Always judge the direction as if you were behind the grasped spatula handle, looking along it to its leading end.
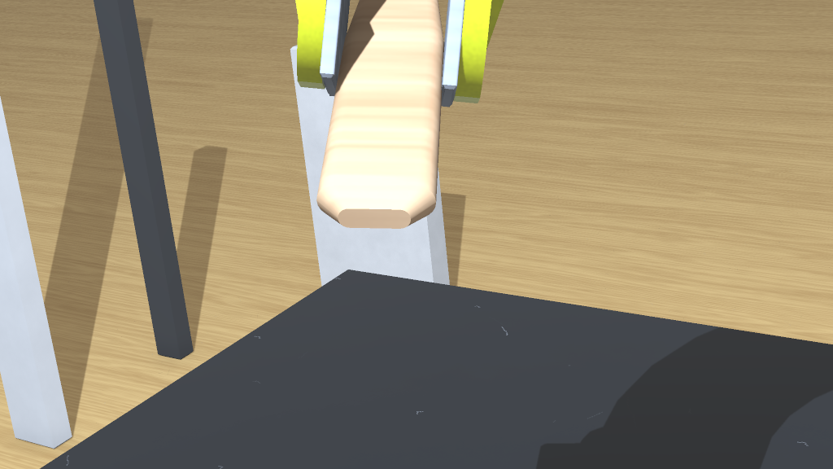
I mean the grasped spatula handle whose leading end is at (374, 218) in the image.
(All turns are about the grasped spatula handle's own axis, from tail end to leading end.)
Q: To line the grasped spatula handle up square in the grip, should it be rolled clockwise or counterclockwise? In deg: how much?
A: 5° counterclockwise
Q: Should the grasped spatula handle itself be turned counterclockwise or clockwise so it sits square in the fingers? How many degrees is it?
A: 5° counterclockwise
